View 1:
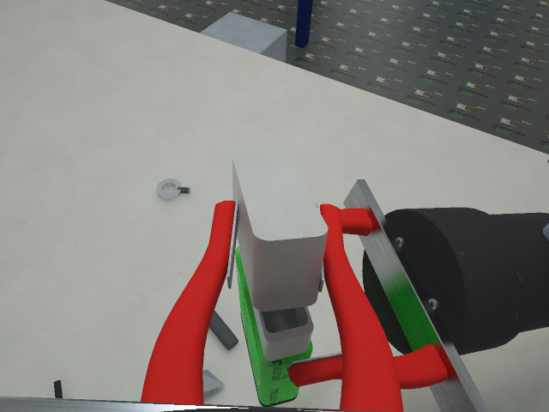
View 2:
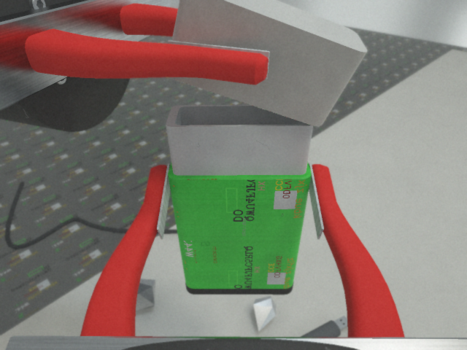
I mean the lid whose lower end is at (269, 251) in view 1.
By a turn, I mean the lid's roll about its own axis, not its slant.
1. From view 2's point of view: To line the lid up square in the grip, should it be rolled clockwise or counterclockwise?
clockwise
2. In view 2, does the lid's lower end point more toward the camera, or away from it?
away
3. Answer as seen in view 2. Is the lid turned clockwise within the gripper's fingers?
no
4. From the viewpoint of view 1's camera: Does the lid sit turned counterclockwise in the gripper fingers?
yes
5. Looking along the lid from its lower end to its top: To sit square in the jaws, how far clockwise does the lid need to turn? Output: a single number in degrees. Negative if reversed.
-13
